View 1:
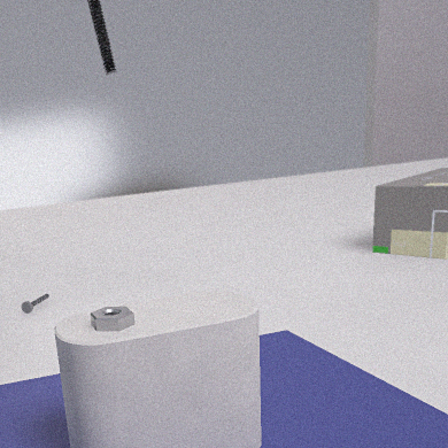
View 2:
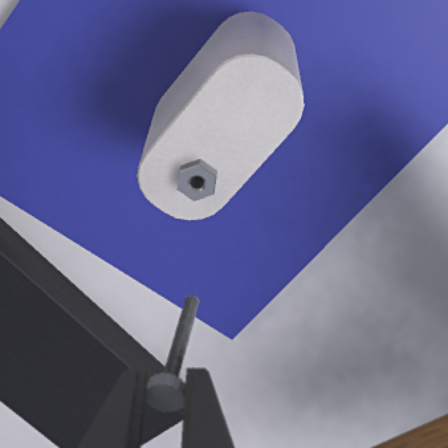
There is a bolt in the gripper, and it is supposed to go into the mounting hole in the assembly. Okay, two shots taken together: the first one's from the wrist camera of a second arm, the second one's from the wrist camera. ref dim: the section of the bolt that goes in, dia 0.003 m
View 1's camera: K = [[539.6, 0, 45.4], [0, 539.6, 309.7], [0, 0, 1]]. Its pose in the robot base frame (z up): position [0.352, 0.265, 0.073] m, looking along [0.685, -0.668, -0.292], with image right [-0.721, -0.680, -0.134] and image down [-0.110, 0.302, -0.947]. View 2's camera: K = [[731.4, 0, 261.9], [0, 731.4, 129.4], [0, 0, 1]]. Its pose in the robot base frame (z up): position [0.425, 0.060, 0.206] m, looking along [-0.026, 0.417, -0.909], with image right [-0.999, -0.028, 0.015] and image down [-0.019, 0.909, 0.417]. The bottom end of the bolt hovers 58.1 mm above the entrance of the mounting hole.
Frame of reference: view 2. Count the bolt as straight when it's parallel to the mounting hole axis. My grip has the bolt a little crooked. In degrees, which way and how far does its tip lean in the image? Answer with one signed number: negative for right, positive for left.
-7°

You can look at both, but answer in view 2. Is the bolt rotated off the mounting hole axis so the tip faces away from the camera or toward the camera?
Toward

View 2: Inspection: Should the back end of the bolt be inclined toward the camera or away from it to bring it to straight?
The back end should be inclined 6° toward the camera.

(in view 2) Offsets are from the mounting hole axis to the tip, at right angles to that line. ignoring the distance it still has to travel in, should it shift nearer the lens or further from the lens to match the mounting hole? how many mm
further from the lens, 5.8 mm

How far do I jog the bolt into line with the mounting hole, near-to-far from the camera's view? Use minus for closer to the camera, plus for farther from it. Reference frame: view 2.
+5.8 mm
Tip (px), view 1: (111, 73)
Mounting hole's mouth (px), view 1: (111, 312)
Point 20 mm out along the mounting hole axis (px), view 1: (103, 237)
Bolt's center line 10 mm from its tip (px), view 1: (100, 28)
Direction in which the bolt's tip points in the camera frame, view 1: [0.28, 0.92, 0.26]
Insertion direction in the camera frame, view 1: [0.13, 0.95, 0.29]
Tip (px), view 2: (192, 299)
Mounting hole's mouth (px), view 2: (196, 183)
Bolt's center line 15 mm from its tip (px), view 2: (176, 356)
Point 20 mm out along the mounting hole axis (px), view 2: (191, 222)
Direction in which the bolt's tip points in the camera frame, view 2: [0.11, -0.49, 0.86]
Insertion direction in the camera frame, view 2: [-0.02, -0.42, 0.91]
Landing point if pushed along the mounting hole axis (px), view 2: (207, 166)
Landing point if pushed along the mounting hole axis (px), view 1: (132, 307)
